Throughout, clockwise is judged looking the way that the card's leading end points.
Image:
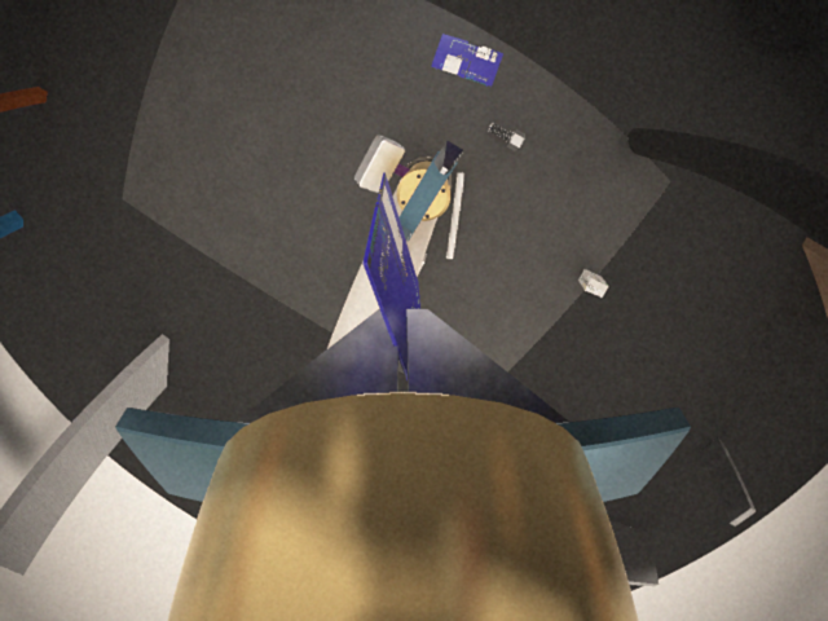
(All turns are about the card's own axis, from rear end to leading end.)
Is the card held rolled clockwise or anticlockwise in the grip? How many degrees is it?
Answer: 16° anticlockwise
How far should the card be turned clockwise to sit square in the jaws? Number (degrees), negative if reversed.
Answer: 16
